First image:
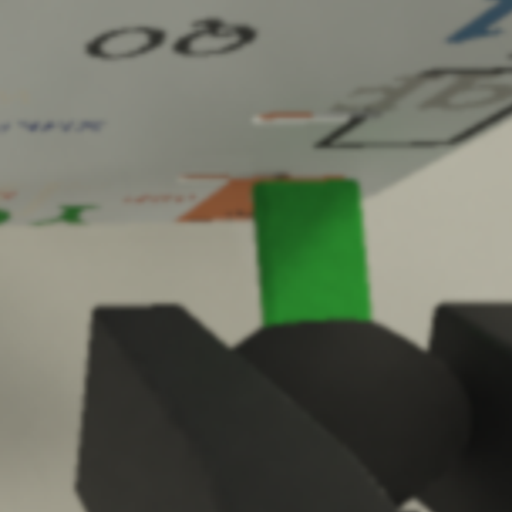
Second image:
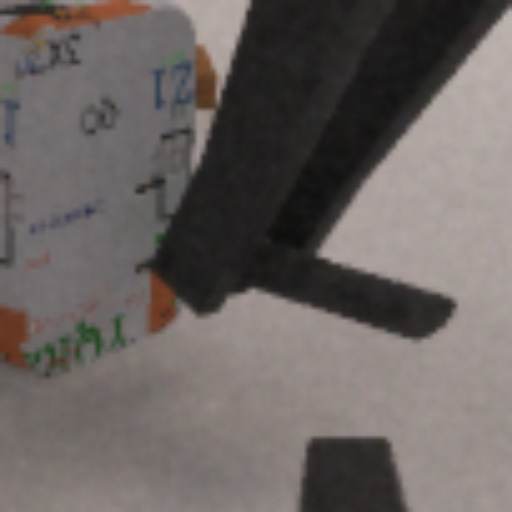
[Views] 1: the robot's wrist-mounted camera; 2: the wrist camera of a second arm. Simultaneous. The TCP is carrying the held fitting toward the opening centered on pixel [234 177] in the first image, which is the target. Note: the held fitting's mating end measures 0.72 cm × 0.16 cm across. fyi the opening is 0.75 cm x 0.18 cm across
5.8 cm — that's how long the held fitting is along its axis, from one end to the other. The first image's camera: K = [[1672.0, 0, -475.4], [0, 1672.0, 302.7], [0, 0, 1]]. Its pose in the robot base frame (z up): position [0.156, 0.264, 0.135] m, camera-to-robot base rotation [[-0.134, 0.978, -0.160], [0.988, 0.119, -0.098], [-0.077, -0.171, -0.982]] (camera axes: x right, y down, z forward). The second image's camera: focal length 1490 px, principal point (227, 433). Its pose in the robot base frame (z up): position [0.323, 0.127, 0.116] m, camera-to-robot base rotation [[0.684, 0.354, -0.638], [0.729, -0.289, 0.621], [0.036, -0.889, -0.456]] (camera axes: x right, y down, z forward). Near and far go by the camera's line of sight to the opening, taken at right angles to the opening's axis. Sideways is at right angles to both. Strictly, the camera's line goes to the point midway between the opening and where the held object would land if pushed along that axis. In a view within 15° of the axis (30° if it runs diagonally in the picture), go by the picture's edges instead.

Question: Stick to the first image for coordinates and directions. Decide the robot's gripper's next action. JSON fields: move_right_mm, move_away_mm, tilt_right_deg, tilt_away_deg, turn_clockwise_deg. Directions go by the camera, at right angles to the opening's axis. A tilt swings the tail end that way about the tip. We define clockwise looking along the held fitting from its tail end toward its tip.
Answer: {"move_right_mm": -4.5, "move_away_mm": 4.4, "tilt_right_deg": 0, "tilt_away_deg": 0, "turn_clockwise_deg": -3}
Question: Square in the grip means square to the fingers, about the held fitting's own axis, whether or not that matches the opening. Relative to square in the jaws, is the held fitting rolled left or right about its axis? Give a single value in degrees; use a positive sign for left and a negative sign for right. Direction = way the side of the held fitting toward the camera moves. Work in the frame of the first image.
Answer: 0
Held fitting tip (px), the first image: (305, 182)
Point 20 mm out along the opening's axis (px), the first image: (256, 459)
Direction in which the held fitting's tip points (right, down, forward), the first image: [0.00, -0.99, 0.17]
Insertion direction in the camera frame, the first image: [0.00, -0.99, 0.17]
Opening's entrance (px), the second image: (149, 264)
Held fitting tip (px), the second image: (166, 235)
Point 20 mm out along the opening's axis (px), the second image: (232, 291)
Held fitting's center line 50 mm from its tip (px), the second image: (388, 304)
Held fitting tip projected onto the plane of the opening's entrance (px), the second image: (159, 233)
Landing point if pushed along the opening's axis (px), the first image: (302, 156)
